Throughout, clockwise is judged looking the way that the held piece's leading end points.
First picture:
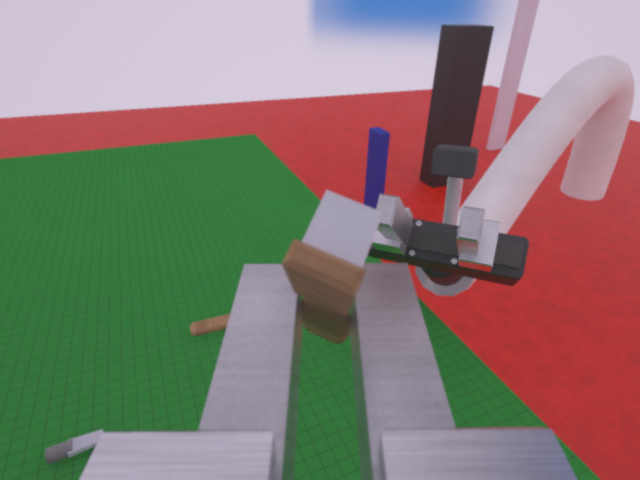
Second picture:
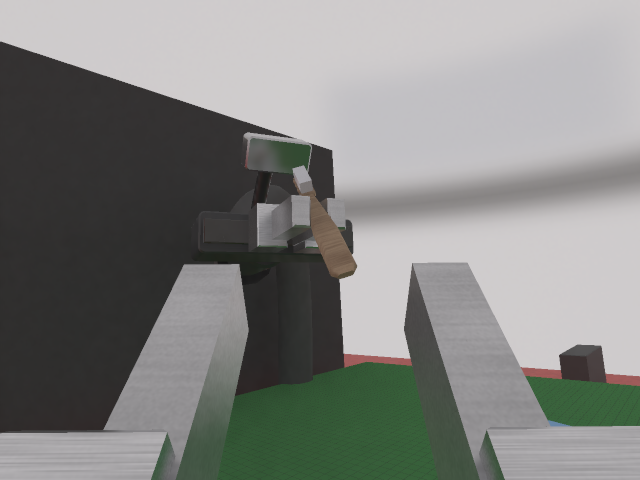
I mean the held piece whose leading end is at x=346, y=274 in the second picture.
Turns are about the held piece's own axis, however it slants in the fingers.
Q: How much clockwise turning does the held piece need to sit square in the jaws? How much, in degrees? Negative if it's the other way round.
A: -24

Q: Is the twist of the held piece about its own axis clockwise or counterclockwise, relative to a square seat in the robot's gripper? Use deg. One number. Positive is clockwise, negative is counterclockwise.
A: 24

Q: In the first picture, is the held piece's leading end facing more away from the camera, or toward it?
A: Away
